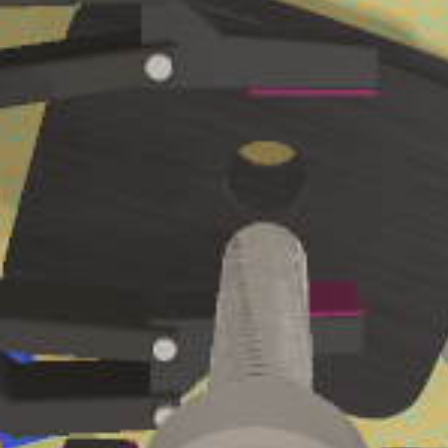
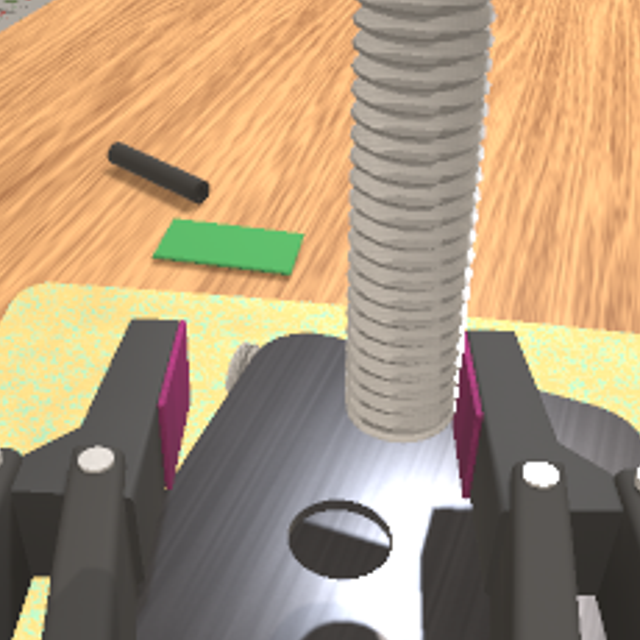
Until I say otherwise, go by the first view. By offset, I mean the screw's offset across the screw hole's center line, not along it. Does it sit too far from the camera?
Yes.

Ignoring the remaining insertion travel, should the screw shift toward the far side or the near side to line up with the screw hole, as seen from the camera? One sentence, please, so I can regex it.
It should shift toward the near side.

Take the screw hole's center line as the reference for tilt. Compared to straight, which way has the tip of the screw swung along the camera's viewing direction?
Away from the camera

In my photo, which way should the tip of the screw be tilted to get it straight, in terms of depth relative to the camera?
Toward the camera

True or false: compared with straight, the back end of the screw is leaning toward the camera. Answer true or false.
true
